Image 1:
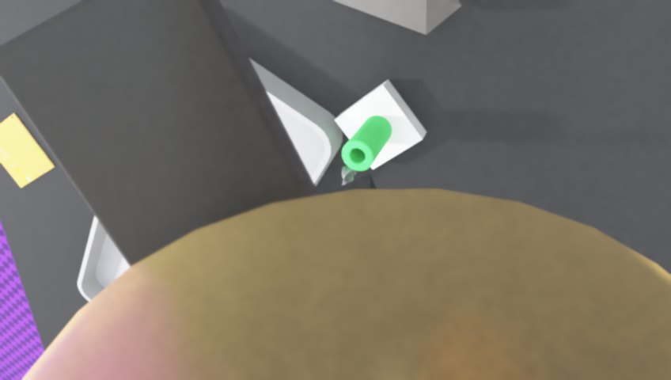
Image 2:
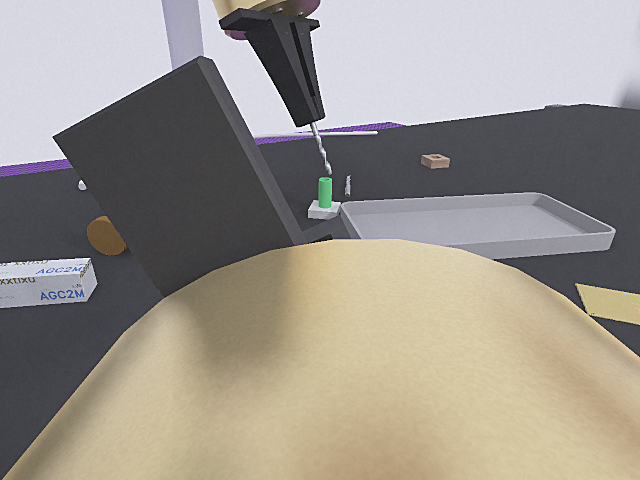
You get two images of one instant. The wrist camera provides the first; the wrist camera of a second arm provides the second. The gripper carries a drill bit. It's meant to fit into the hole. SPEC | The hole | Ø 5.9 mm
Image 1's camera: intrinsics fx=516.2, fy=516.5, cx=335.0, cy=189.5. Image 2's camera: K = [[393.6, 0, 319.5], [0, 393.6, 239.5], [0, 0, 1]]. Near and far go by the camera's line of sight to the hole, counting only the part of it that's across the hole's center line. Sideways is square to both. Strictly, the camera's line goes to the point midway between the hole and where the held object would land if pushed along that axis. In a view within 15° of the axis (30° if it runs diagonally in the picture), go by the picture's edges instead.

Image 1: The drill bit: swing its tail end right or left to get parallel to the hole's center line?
left
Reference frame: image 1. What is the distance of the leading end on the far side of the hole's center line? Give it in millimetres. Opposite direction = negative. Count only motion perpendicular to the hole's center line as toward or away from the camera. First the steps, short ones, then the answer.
Image 1: leading end at (349, 170), hole at (357, 156)
Image 2: leading end at (330, 174), hole at (325, 179)
Let g be the gap along the axis, d the offset away from image 1's camera, and s the offset to the right in image 1
s ≈ 0.7 mm
In image 1 it looks 5.6 mm out along the axis: 0.52 g + 0.85 d = 5.6
In image 2 it looks 4.4 mm out along the axis: 0.95 g + 0.04 d + 0.3 s = 4.4
Solving: g = 4.2 mm, d = 4.0 mm
So: 4.0
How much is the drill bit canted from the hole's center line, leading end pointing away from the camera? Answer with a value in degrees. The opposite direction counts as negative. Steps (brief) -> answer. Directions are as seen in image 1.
Leading end at (349, 170)
10 mm back along its center line: (349, 180)
If it were straight, that would be at (339, 184)
The difference has a component of 8.3 px closer to the camera
At about 2.51 px/mm, that's 8.3 / 2.51 = 3.3 mm
Its tail end leans asin(3.3 / 10) = 19° that way, so its leading end points farther from the camera
So: 19
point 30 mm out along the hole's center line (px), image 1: (325, 198)
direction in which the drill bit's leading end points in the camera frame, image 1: [0.00, -0.34, 0.94]
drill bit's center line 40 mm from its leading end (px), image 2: (314, 128)
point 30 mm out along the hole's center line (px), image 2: (326, 144)
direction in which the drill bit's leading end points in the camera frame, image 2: [0.34, 0.90, 0.27]
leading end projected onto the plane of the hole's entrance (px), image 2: (330, 178)
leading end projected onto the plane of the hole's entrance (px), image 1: (353, 165)
